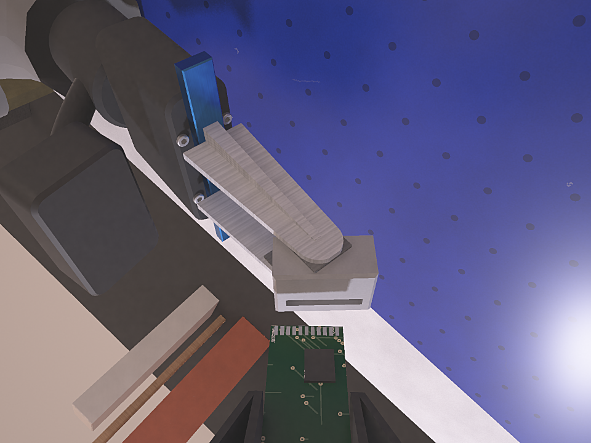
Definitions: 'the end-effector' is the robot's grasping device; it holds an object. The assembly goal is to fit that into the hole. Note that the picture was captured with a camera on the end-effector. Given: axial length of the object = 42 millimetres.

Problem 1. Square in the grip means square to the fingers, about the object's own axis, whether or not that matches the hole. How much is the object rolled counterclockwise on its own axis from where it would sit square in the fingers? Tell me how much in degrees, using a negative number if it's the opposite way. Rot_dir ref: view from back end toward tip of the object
0
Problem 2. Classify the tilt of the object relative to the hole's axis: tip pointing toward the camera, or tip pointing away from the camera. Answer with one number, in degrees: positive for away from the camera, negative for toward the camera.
14
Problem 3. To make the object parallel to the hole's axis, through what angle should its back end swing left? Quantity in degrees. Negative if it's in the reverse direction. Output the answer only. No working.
-1
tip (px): [306, 327]
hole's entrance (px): [324, 302]
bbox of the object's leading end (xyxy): [270, 325, 342, 329]
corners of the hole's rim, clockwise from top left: [285, 300], [362, 298], [361, 304], [286, 305]
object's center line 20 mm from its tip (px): [306, 380]
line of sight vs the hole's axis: 62 deg
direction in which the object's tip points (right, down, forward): [0.02, -0.61, 0.79]
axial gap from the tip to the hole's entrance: 9 mm
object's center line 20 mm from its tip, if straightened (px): [308, 387]
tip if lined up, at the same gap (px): [325, 325]
